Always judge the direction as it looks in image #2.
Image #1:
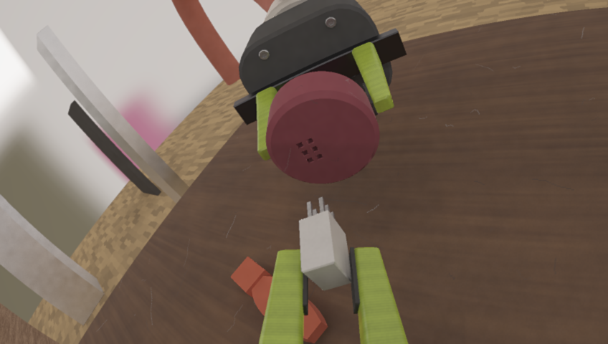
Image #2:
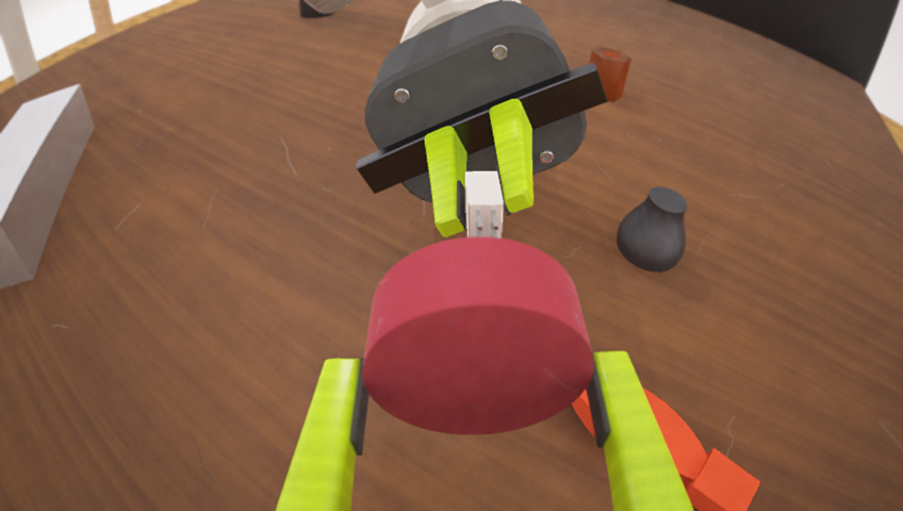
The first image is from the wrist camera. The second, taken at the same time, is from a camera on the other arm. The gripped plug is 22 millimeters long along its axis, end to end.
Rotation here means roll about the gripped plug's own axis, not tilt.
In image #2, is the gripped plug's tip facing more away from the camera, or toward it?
toward
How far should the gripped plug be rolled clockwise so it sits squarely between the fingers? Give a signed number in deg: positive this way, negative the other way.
-25
